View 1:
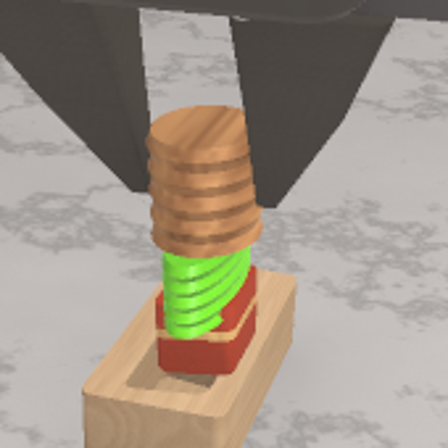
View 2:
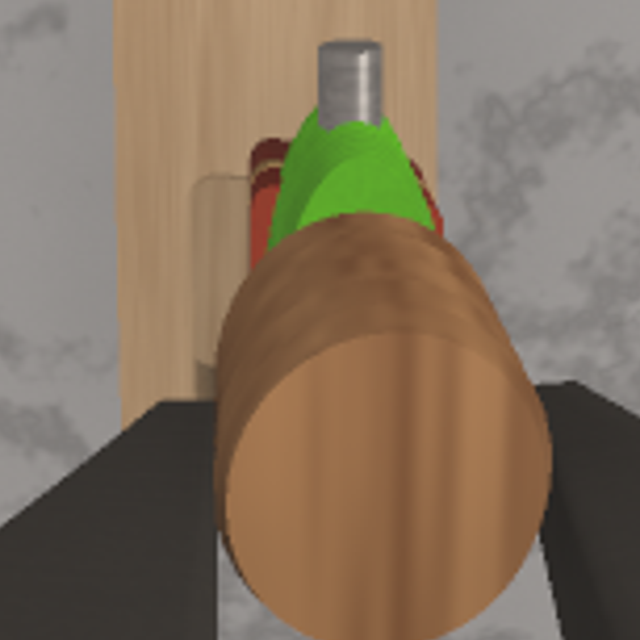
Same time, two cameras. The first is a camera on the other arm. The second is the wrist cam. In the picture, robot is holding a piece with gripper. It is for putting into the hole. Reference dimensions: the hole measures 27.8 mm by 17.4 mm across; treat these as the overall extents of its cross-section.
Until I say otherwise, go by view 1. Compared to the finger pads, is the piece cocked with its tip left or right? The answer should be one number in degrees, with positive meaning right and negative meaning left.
0.0
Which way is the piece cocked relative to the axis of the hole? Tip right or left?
right
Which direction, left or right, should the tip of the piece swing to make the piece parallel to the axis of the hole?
left
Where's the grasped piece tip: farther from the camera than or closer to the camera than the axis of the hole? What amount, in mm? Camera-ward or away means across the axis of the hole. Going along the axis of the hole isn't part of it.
farther, 3.9 mm
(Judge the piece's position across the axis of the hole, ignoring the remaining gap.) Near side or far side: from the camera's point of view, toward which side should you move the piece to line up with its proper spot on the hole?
Near side
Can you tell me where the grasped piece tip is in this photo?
[210, 348]
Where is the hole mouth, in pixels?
[181, 360]
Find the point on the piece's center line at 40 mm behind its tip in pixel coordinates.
[206, 174]
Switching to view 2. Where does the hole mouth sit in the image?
[282, 301]
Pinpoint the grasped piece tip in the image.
[334, 256]
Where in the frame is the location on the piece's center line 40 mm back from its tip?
[373, 438]
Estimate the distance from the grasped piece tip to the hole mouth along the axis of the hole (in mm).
1.2 mm
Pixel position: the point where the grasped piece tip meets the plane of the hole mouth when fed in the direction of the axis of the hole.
[333, 252]
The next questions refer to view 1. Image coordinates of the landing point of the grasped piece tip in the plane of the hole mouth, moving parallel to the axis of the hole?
[210, 353]
